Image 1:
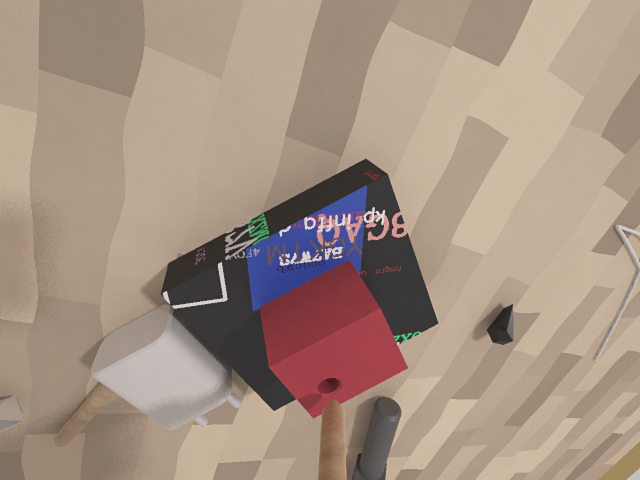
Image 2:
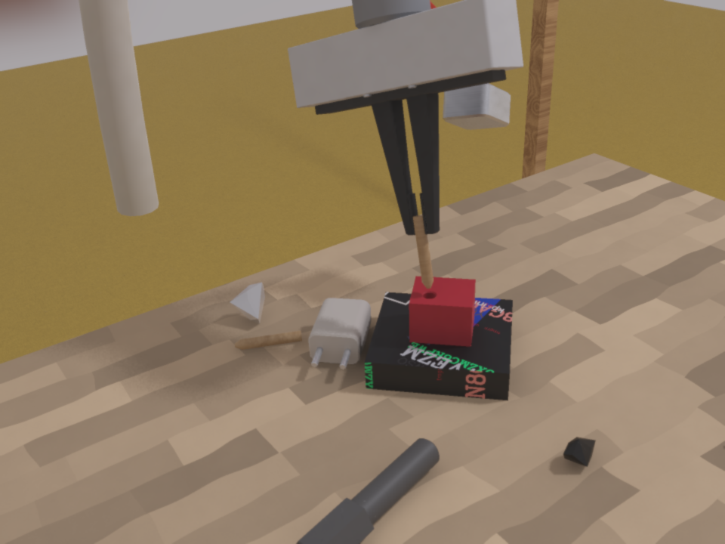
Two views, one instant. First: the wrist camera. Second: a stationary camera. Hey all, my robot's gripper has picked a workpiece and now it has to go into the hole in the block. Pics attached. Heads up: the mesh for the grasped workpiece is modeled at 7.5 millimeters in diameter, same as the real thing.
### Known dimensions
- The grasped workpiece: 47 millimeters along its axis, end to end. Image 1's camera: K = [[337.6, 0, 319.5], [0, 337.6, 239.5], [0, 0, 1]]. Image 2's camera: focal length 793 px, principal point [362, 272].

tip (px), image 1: [333, 402]
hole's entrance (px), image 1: [329, 387]
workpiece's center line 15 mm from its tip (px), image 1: [332, 439]
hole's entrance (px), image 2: [429, 294]
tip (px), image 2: [428, 288]
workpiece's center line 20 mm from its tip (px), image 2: [424, 257]
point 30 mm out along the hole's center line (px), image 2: [429, 254]
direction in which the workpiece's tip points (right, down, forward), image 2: [0.15, 0.98, 0.15]
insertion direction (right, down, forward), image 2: [0.04, 0.86, 0.50]
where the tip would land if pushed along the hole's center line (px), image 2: [428, 295]
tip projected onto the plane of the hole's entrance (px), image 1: [329, 389]

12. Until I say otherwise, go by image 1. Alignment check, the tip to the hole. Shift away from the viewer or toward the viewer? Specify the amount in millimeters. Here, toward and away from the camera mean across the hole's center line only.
0.8 mm toward

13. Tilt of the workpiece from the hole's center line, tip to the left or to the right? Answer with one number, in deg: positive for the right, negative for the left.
14

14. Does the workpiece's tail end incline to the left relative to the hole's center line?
yes

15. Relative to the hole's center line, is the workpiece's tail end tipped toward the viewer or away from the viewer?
toward
